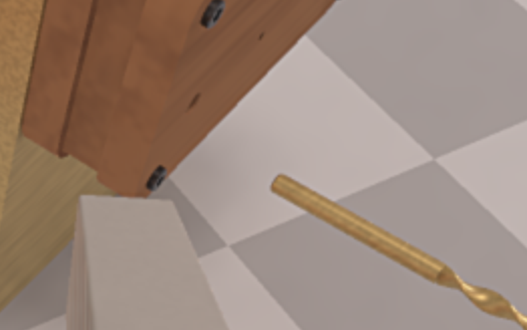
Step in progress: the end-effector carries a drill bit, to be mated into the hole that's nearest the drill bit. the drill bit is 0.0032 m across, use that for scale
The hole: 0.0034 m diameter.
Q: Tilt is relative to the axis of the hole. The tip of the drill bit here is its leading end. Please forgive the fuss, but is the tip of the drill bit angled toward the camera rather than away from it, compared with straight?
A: No
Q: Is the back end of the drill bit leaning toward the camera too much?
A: Yes
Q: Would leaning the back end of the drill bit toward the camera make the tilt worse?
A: Yes
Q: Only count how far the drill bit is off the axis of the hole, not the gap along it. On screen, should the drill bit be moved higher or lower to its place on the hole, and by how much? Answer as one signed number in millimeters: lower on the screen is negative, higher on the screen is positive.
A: +4 mm
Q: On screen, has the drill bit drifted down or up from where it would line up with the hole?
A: Down
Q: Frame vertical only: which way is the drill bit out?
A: Toward the bottom
